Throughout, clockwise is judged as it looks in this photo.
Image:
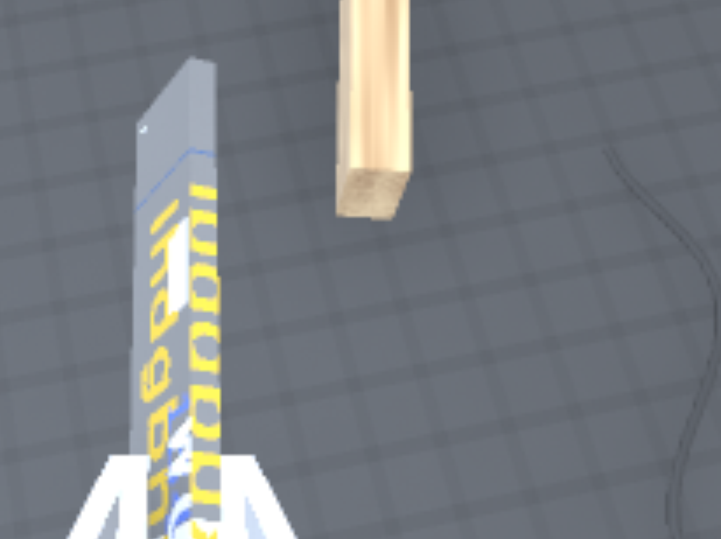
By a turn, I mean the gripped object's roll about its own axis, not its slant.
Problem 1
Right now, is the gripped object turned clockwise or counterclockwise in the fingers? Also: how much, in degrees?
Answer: Clockwise, 23 degrees
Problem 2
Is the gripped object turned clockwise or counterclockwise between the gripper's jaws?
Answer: Clockwise
